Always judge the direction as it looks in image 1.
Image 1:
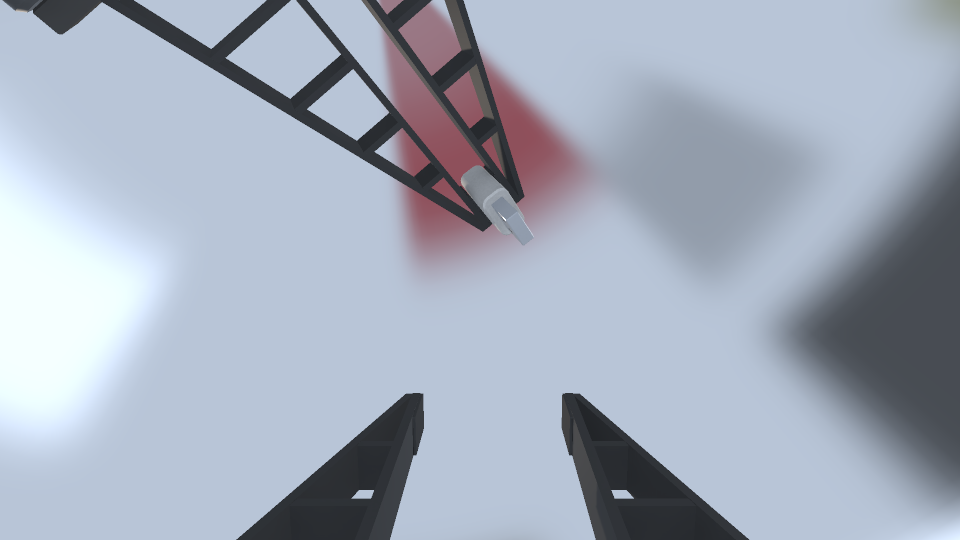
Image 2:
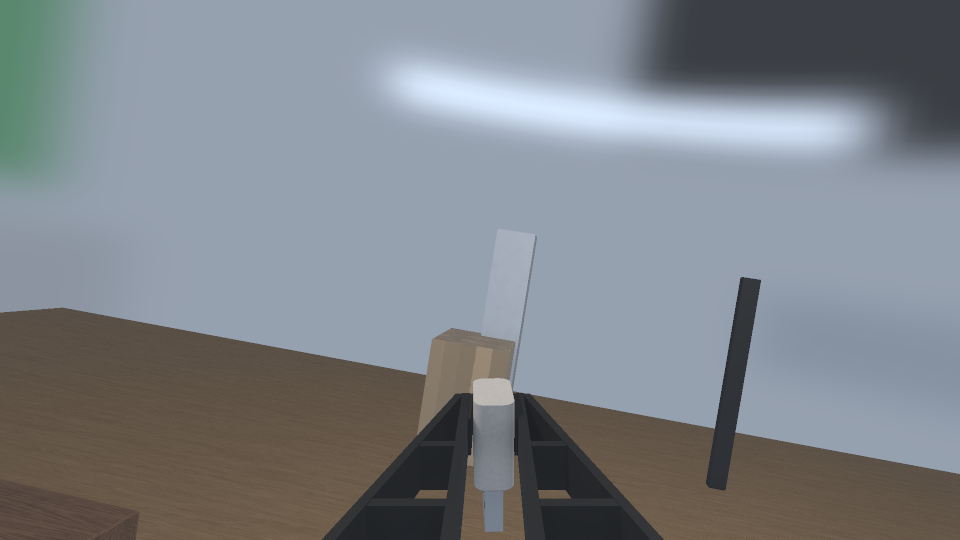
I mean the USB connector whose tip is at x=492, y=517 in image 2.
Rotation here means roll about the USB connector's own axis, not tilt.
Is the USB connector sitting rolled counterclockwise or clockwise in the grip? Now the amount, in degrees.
Clockwise, 3.0°
